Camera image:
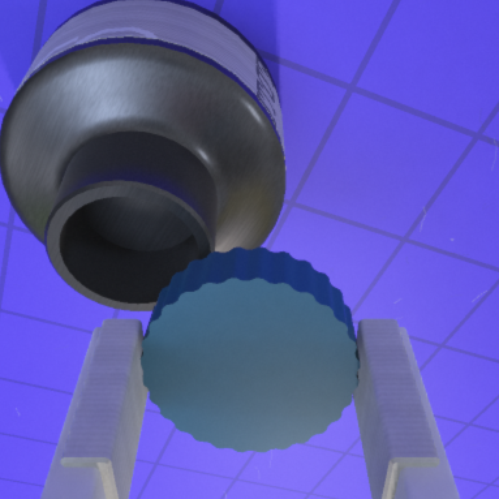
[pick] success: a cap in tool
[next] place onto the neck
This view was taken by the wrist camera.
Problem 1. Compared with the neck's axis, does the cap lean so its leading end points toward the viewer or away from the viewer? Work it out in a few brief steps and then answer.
If it were straight, the cap would be seen about 47° from end-on
It's seen about 35° from end-on
Its rear end leans 47 - 35 = 12° toward the viewer, so its leading end points away from the viewer
Answer: away
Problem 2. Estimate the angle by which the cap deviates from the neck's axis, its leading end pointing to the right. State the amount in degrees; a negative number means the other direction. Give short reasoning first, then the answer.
Leading end at [251, 337]
10 mm back along its center line: [249, 369]
If it were straight, that would be at [252, 377]
The difference has a component of 4.3 px to the left
At about 5.43 px/mm, that's 4.3 / 5.43 = 0.8 mm
Its rear end leans asin(0.8 / 10) = 5° that way, so its leading end points to the right
Answer: 5
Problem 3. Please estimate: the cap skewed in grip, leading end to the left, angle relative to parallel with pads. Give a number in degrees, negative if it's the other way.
-3
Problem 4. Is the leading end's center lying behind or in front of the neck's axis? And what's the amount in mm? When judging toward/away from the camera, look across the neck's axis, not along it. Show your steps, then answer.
Leading end at [251, 337], neck at [130, 254]
Gap along the axis ≈ 11.2 mm
Pushed straight on, it lands at [251, 297]
Its miss has a component of 31.5 px away from the viewer
Scale that way ≈ 3.67 px/mm
Offset = 31.5 / 3.67 = 8.6 mm
Answer: 8.6 mm behind
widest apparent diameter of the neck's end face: 166 px
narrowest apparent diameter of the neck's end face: 123 px
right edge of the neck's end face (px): [210, 262]
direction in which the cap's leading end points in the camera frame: [0.05, -0.53, 0.85]
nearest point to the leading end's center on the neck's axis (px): [121, 293]
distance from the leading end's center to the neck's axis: 26.5 mm
